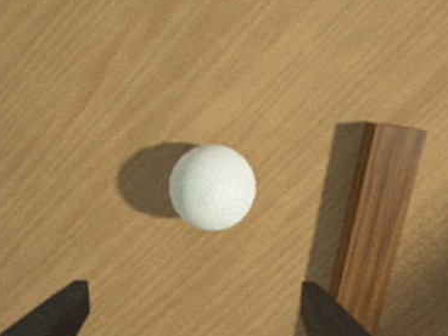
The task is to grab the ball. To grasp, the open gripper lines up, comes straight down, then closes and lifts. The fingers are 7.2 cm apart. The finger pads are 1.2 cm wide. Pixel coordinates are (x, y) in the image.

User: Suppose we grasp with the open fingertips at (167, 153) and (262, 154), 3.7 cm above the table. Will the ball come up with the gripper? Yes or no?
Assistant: No
